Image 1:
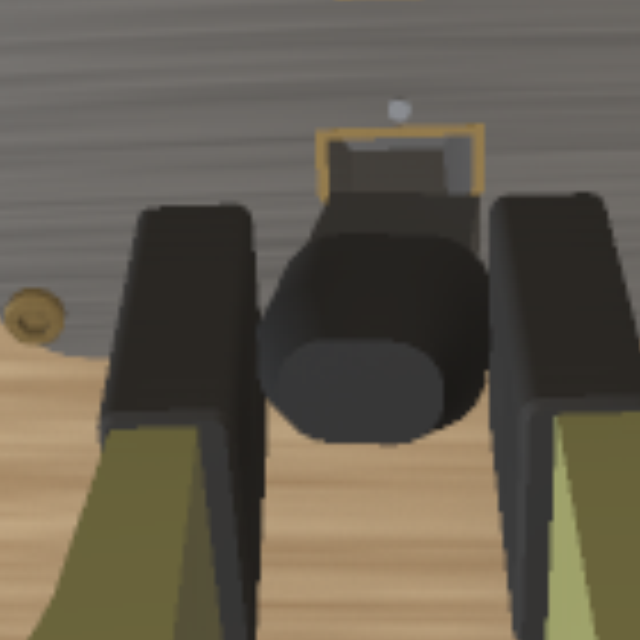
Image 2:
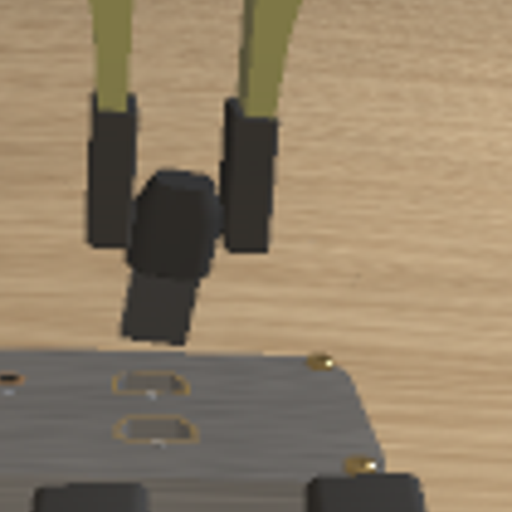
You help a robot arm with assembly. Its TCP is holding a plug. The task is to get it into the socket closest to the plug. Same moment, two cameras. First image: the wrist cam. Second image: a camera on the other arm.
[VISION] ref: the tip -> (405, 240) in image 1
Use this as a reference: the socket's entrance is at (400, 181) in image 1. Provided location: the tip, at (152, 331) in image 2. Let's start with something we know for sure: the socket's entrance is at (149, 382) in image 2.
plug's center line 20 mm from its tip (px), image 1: (380, 324)
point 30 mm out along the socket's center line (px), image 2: (157, 232)
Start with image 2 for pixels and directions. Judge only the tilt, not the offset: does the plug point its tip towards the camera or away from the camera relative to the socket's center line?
away
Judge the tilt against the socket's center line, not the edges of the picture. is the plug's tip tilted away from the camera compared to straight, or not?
yes
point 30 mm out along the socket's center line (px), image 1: (414, 373)
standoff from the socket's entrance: 10.4 mm
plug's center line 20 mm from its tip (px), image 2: (171, 240)
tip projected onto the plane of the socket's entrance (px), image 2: (149, 382)
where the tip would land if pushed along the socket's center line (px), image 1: (401, 181)
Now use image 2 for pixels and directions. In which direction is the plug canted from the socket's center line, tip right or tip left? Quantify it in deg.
8 deg left
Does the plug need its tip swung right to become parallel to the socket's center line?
yes
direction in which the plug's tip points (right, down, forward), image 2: [-0.21, 0.74, 0.63]
